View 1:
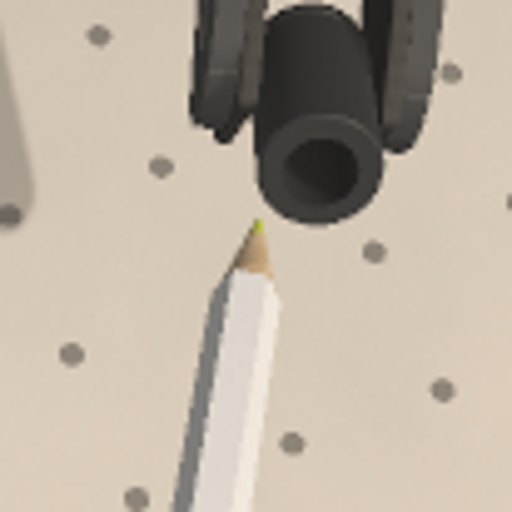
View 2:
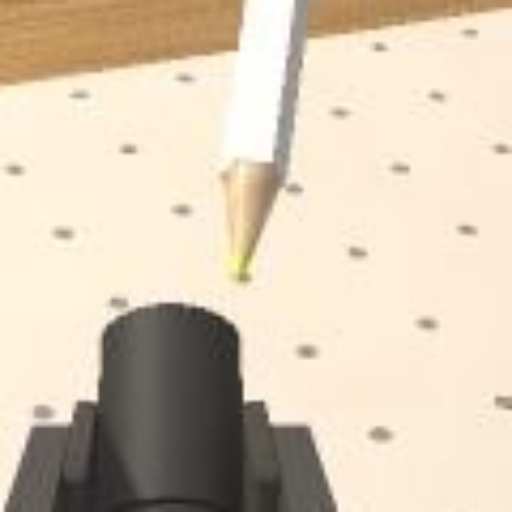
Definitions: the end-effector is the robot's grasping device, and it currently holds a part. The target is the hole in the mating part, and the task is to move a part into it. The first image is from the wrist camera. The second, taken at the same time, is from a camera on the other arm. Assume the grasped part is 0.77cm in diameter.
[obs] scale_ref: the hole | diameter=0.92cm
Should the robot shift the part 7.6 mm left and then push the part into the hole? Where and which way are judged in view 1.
Not yet. That move goes the wrong way. Swing the part's back end 8° right, pivoting on its leading end. Shift the part 7.6 mm right. Then slide it straight in.
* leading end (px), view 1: (258, 221)
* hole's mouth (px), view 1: (320, 172)
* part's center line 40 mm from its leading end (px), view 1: (220, 453)
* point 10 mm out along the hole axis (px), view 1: (325, 223)
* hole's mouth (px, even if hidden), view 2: (170, 339)
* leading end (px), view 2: (237, 281)
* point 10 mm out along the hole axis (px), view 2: (170, 261)
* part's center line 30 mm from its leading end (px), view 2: (268, 73)
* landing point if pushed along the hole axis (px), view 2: (239, 348)
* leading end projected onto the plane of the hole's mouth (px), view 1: (255, 178)
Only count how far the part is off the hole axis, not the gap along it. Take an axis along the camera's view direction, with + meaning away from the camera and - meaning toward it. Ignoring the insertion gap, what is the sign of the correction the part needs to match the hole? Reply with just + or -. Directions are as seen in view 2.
-
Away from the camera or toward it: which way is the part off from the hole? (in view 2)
away
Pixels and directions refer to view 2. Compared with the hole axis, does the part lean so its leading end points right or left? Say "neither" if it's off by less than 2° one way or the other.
left
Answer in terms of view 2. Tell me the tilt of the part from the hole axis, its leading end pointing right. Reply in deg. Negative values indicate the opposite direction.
-8
